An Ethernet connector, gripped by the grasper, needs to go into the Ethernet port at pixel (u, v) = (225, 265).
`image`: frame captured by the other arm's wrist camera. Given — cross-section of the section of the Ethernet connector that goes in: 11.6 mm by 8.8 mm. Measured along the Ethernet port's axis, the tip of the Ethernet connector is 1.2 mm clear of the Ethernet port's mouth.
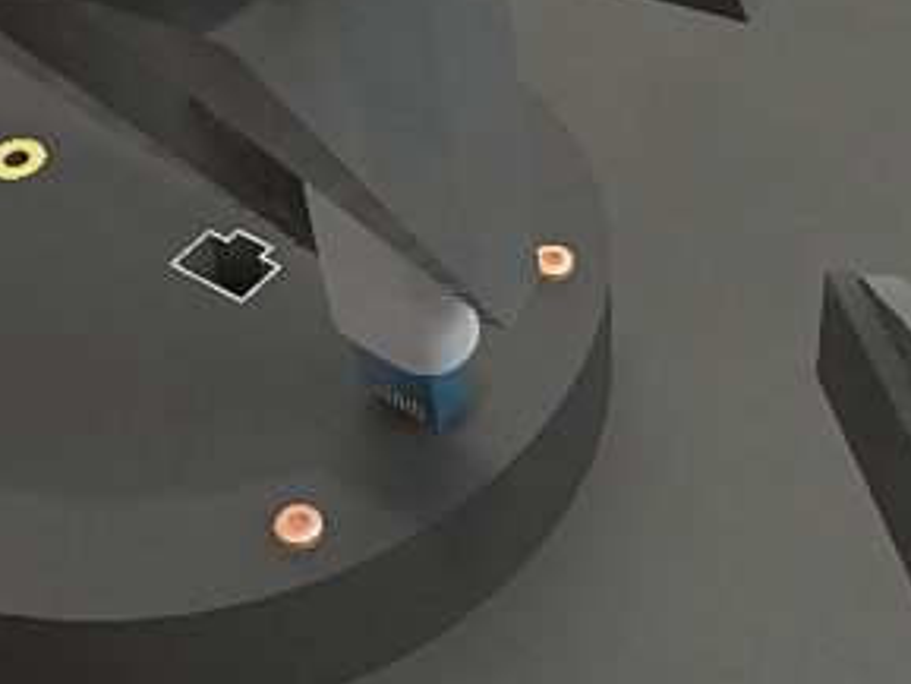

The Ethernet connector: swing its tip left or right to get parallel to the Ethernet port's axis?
left

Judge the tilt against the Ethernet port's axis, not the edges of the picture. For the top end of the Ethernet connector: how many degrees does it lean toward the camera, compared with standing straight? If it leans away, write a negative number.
+11°

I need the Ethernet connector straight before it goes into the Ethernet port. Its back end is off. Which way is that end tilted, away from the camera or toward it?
Toward the camera.

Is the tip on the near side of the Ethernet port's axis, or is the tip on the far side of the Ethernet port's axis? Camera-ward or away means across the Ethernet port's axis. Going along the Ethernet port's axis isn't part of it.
near side

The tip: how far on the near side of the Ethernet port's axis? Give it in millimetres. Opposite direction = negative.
29

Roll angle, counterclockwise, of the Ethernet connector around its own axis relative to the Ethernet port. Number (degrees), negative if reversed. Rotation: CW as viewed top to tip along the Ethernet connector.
0
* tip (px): [416, 389]
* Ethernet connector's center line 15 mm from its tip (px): [404, 321]
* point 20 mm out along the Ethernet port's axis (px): [203, 152]
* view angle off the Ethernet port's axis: 47 deg
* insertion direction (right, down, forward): [0.09, 0.76, 0.64]
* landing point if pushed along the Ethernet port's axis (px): [417, 396]
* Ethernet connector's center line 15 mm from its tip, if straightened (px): [406, 302]
